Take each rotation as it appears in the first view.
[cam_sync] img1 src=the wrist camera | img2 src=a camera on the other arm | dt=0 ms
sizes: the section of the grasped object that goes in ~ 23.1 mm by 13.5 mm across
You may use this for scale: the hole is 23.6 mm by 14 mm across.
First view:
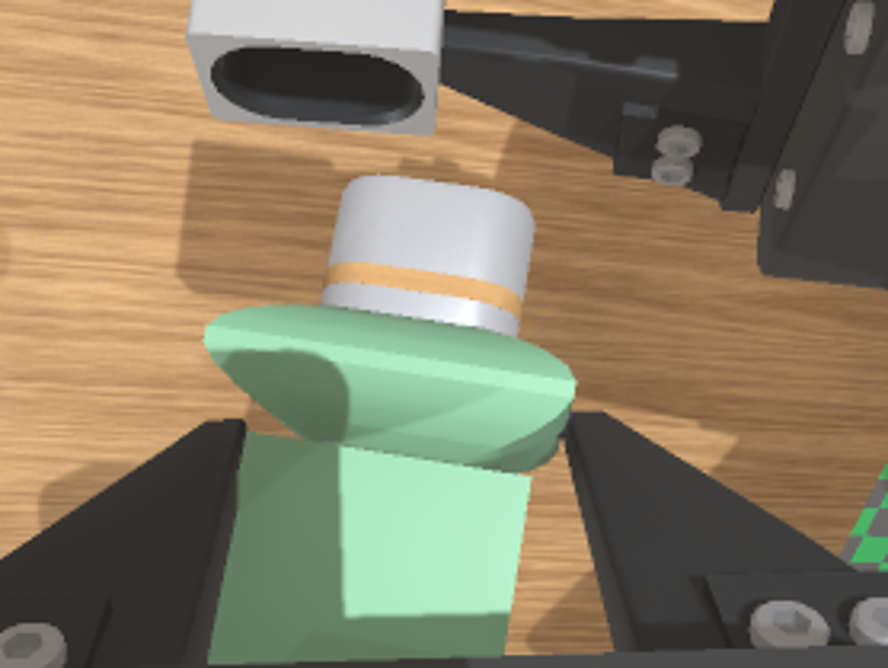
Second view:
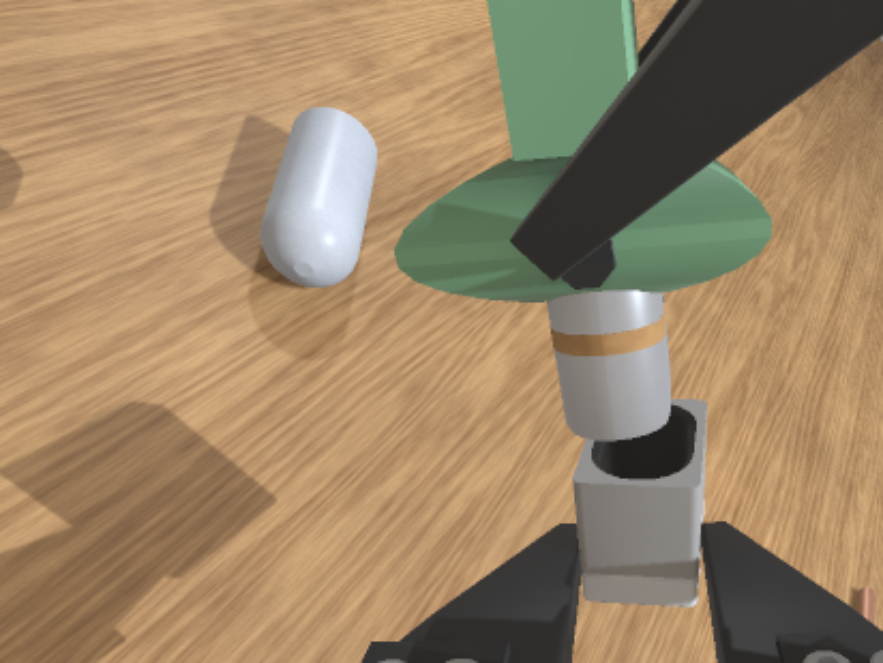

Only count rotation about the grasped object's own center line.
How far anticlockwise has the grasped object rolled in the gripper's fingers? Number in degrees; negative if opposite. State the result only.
+5
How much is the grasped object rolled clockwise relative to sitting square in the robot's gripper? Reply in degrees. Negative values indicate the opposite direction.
-5
